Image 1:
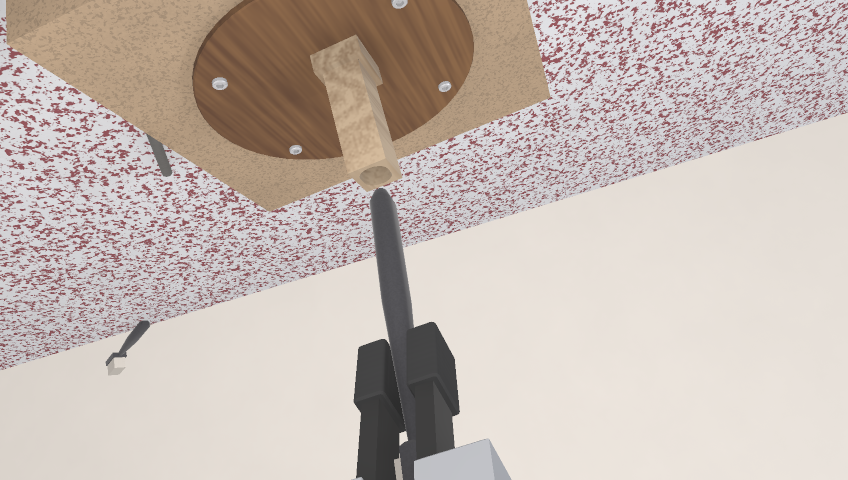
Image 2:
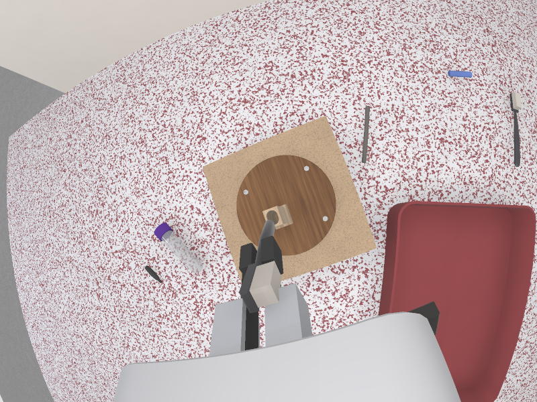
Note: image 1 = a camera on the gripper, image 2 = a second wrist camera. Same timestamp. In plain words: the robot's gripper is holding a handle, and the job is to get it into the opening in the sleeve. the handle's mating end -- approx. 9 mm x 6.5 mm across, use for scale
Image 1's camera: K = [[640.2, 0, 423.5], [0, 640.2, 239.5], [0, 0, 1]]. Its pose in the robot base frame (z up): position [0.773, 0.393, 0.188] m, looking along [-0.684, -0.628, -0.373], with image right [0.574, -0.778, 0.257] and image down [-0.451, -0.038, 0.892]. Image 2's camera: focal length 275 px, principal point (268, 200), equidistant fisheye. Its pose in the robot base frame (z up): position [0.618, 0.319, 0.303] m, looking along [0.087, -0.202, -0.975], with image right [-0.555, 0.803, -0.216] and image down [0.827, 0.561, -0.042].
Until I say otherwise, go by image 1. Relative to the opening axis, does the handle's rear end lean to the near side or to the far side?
near side
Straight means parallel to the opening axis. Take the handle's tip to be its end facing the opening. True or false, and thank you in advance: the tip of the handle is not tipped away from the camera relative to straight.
False
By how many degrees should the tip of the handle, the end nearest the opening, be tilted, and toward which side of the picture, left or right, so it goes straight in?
5° to the left
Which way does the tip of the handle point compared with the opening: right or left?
Right
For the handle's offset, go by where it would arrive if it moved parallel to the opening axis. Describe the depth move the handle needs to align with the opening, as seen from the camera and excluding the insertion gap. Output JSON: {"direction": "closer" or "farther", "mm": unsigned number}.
{"direction": "farther", "mm": 4.4}
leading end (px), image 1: (381, 194)
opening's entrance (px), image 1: (375, 175)
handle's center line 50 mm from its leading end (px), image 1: (403, 348)
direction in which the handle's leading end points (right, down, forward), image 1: [-0.14, -0.76, 0.63]
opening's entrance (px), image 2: (272, 217)
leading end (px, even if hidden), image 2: (270, 223)
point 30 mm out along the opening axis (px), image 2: (263, 218)
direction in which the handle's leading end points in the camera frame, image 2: [0.09, -0.24, 0.97]
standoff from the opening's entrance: 8.6 mm
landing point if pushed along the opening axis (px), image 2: (272, 223)
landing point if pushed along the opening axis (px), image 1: (374, 168)
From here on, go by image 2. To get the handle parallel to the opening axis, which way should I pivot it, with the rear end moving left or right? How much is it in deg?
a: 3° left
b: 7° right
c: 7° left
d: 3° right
c
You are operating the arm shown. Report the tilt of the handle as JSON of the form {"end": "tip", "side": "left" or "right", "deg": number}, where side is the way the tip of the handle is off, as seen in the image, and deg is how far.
{"end": "tip", "side": "left", "deg": 7}
